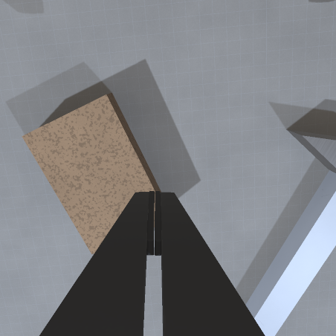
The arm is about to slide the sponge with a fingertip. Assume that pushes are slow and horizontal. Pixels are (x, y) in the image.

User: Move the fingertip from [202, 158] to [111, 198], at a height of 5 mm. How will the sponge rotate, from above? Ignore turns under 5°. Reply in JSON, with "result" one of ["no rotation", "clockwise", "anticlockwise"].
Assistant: {"result": "clockwise"}
